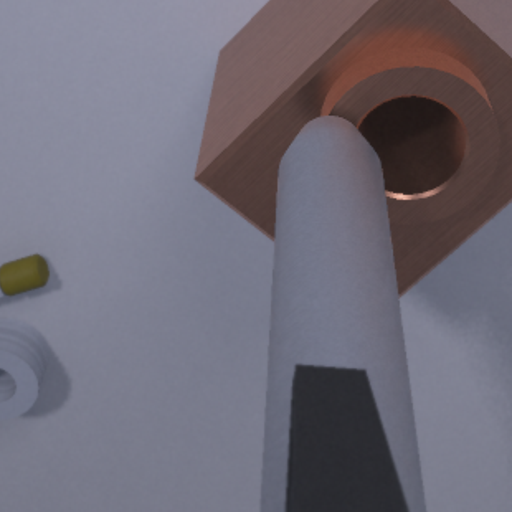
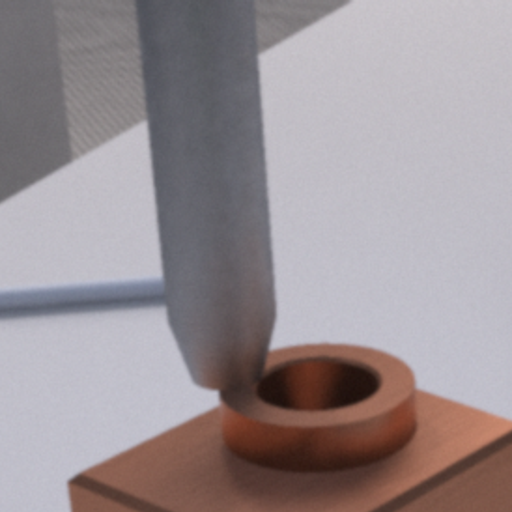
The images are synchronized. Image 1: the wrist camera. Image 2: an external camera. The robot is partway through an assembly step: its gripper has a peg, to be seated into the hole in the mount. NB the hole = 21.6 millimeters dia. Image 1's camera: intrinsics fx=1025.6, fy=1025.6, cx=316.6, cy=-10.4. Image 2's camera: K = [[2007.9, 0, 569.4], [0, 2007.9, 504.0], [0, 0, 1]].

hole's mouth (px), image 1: x=410, y=148
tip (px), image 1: x=329, y=144
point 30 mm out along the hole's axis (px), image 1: x=426, y=238
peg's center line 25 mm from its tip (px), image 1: x=331, y=218
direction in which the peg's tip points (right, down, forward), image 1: [-0.01, -0.35, 0.94]
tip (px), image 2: x=227, y=375
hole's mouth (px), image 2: x=317, y=383
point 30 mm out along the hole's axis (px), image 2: x=307, y=222
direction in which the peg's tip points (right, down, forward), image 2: [0.00, 0.88, 0.48]
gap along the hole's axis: 1.5 mm
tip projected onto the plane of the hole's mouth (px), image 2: x=228, y=383
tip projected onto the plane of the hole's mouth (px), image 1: x=329, y=141
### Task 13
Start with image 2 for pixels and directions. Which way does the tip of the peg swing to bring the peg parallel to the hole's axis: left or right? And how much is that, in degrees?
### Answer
0°
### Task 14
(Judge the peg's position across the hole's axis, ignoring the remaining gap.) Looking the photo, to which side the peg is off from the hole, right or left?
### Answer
Left
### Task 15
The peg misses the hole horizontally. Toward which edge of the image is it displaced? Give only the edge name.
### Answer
left
